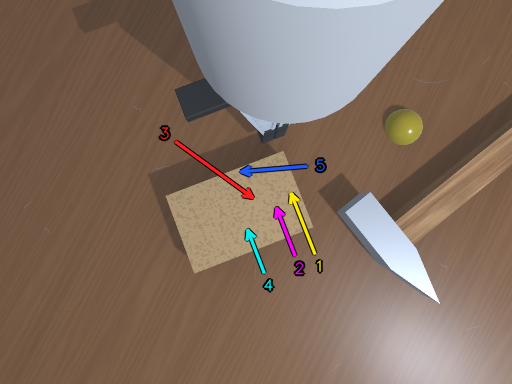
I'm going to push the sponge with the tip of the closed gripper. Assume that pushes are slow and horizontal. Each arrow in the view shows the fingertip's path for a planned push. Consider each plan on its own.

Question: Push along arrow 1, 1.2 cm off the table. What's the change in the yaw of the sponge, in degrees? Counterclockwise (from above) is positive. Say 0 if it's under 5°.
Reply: 28

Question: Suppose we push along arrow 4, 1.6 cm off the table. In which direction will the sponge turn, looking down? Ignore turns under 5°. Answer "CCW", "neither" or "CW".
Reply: neither
